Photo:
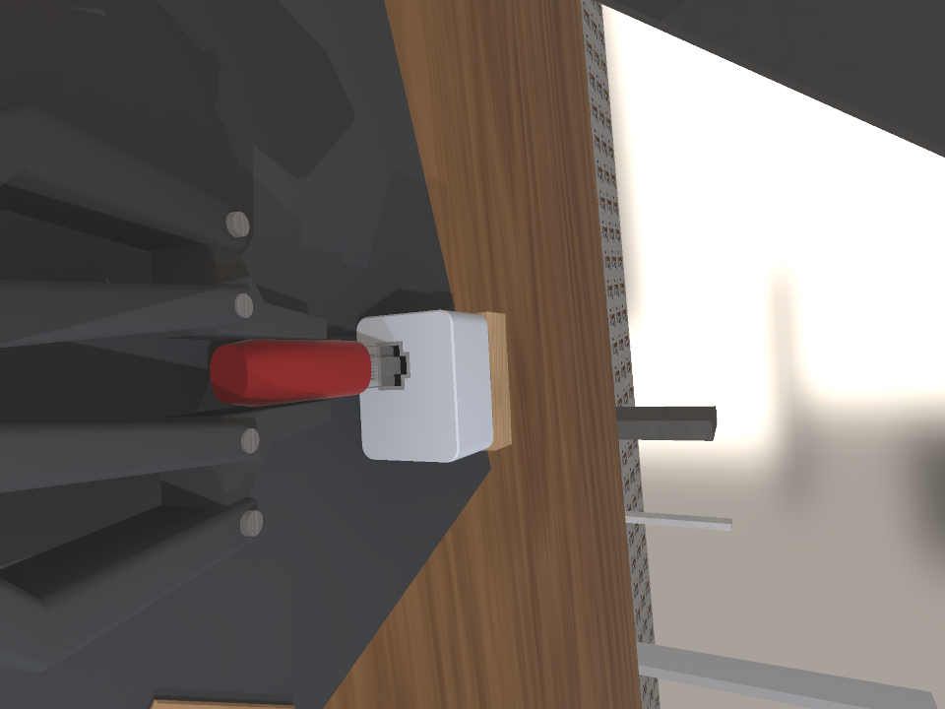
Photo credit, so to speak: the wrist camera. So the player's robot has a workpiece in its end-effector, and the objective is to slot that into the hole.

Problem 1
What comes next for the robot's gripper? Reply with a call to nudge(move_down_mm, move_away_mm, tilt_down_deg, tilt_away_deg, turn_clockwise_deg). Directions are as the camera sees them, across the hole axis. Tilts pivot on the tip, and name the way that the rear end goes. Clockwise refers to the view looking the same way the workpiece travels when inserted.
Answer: nudge(0.0, 0.0, 0, 0, 0)
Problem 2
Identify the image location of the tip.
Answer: (385, 366)
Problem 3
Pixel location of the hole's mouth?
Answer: (390, 365)
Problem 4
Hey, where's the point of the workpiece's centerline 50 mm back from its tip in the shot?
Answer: (250, 373)
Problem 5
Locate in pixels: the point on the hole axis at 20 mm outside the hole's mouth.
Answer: (347, 368)
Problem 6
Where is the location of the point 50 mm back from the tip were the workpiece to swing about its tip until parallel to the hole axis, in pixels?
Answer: (249, 373)
